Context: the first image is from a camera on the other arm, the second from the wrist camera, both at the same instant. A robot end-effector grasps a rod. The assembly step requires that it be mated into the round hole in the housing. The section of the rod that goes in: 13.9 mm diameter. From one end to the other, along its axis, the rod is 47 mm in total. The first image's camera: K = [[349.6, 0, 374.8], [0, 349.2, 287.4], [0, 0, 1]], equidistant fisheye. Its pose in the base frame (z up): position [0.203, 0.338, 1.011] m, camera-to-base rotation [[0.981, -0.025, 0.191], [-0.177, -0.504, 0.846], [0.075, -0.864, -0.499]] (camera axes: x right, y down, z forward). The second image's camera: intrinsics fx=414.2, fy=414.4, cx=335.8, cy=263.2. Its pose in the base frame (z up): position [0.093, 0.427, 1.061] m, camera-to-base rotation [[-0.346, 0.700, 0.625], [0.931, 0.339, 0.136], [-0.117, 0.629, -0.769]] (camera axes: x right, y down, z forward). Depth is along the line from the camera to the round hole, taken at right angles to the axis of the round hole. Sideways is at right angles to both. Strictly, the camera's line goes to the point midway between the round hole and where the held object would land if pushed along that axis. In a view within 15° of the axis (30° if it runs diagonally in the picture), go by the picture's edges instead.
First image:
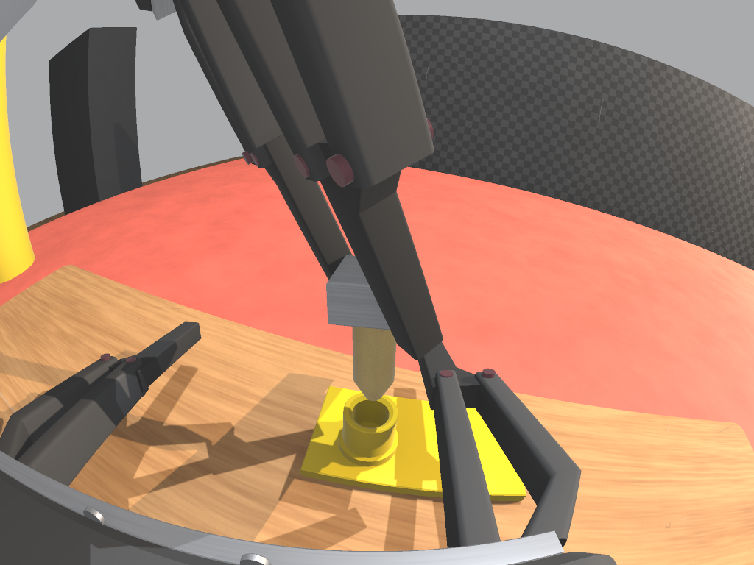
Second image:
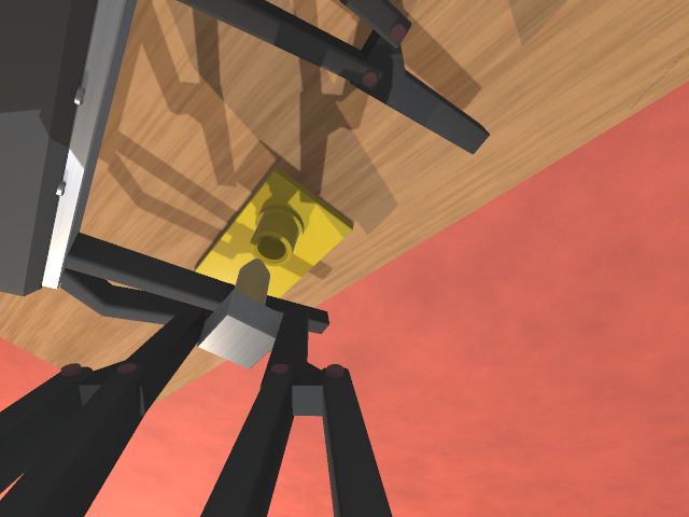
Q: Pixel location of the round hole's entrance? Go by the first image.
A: [371, 411]

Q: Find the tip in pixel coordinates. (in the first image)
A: [373, 395]

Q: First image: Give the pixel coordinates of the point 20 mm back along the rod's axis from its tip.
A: [374, 349]

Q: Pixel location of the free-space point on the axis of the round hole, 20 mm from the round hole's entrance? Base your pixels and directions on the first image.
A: [374, 374]

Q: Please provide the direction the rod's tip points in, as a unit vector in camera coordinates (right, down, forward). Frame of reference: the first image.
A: [-0.02, 0.91, 0.41]

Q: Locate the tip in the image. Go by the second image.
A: [257, 263]

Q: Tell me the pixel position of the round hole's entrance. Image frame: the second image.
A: [270, 250]

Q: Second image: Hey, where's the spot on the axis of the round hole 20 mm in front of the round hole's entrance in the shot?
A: [260, 277]

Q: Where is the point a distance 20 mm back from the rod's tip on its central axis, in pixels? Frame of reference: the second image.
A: [250, 293]

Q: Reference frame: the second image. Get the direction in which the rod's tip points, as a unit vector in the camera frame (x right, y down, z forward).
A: [0.00, -0.64, 0.77]

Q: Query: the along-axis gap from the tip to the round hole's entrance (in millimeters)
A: 12.7

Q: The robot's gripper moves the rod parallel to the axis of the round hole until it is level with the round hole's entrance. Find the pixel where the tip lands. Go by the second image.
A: [264, 246]

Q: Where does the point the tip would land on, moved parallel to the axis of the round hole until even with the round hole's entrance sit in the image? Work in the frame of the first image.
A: [371, 417]

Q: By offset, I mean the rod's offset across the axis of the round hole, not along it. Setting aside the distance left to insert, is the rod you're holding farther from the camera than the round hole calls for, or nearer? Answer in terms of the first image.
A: Nearer

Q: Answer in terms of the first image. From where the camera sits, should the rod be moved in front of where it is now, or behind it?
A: behind

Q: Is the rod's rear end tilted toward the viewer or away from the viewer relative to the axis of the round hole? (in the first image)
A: Away

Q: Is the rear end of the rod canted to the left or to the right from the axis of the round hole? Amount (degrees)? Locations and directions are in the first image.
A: 3.7° left

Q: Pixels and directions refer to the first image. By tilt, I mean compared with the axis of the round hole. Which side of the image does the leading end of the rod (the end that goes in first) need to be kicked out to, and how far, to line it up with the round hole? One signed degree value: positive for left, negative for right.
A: 3.7°
